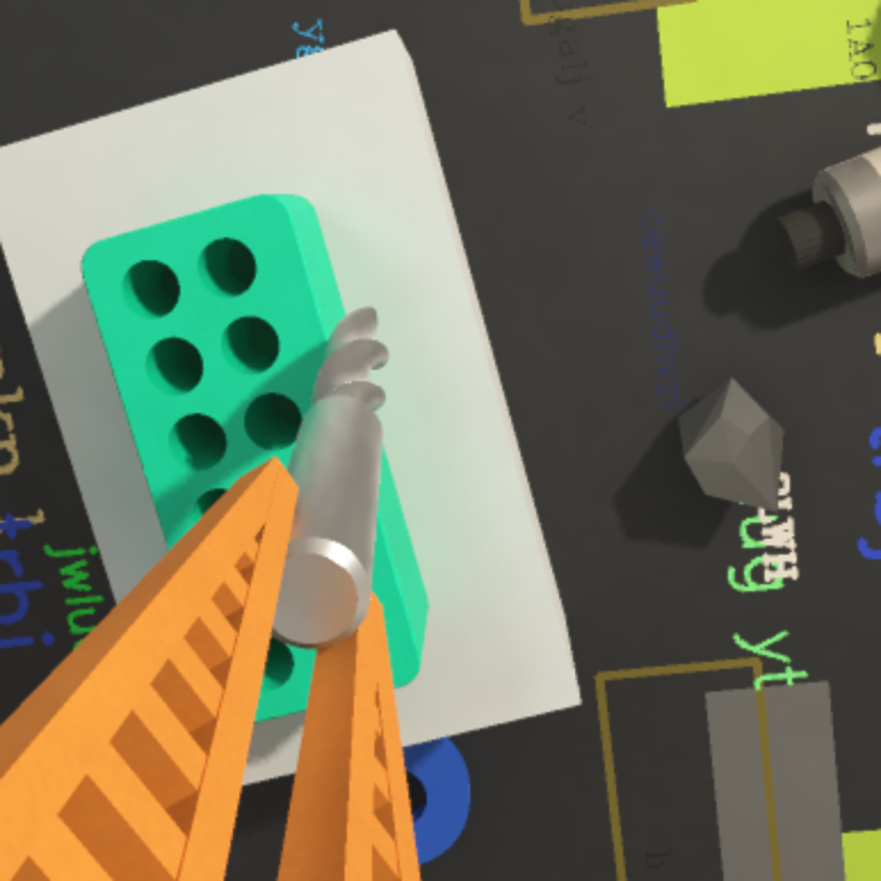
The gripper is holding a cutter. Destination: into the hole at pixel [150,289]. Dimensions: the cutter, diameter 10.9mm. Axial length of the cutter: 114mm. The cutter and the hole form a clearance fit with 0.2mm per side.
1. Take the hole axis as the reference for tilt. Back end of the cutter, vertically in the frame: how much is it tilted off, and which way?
5°, down

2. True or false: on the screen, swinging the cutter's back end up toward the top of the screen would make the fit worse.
False

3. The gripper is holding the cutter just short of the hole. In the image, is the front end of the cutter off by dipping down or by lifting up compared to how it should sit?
up

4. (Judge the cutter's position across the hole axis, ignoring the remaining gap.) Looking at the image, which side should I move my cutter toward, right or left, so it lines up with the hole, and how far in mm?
Left, 41 mm

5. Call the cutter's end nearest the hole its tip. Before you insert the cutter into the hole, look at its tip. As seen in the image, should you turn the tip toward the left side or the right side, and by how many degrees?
The right side, 3 degrees

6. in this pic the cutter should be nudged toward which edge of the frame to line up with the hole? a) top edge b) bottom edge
a
